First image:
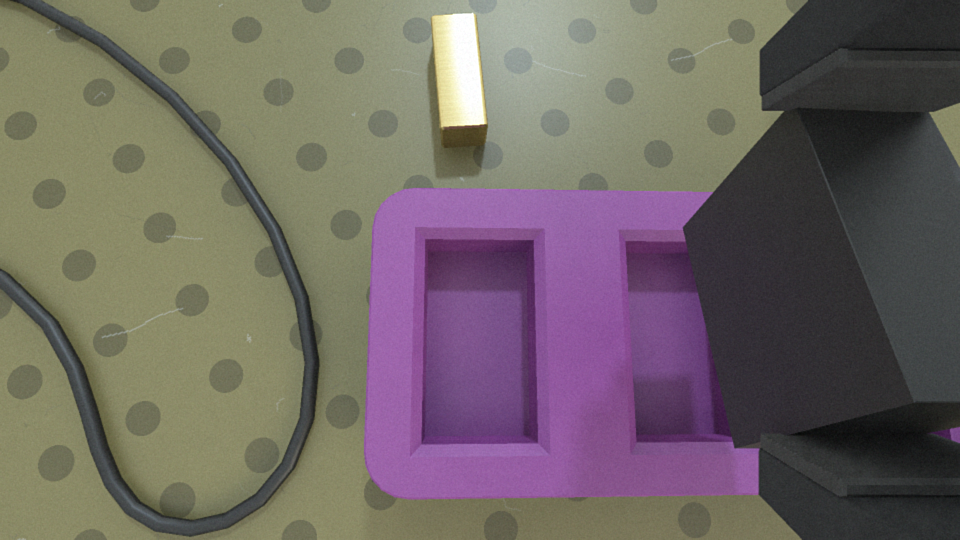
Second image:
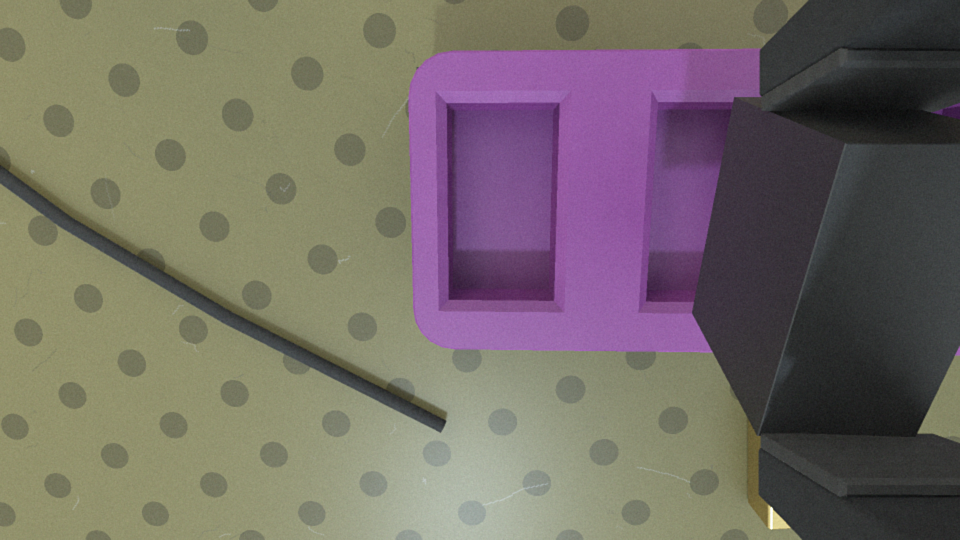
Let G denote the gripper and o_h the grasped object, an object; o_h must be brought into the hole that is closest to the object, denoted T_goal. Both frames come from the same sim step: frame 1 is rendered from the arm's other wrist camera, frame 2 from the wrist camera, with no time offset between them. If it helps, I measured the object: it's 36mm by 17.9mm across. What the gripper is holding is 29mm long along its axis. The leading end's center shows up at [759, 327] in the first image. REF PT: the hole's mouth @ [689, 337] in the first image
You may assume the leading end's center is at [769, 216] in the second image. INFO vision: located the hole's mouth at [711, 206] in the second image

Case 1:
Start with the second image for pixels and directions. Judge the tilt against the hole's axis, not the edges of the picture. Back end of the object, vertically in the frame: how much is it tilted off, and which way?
17°, down

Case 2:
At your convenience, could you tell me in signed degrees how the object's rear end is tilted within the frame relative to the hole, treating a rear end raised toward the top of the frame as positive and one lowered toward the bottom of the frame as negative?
-17°

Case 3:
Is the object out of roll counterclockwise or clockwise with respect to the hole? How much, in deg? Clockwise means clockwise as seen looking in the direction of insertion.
0°

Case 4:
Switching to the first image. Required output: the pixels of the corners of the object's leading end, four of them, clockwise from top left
[682, 227], [779, 231], [851, 447], [734, 448]

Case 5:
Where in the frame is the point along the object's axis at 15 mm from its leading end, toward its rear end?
[826, 287]

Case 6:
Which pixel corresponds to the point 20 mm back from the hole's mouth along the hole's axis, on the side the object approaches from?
[744, 331]

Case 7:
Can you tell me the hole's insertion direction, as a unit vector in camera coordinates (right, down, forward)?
[-0.05, 0.18, 0.98]

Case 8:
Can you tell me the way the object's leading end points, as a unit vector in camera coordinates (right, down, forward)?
[-0.10, 0.45, 0.89]

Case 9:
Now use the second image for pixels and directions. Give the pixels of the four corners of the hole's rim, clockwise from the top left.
[661, 100], [779, 100], [758, 304], [648, 303]

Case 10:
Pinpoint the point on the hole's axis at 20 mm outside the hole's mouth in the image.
[762, 212]

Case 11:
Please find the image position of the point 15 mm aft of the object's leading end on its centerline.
[816, 256]

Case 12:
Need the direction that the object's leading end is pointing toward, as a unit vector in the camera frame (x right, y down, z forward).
[0.09, -0.45, 0.89]

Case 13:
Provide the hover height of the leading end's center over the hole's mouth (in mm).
23.3

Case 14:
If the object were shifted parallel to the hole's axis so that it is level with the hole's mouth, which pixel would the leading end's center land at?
[708, 207]

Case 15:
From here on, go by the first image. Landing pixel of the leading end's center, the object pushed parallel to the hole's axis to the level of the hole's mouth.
[691, 336]

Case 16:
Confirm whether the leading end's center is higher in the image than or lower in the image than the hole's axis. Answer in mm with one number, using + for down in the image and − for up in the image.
-0.3
